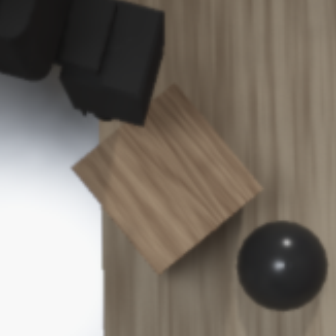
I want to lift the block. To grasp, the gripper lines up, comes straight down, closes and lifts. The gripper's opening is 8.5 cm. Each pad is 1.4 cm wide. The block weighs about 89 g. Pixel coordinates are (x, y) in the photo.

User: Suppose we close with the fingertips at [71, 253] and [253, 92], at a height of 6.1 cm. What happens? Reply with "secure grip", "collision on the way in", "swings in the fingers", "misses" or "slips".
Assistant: secure grip
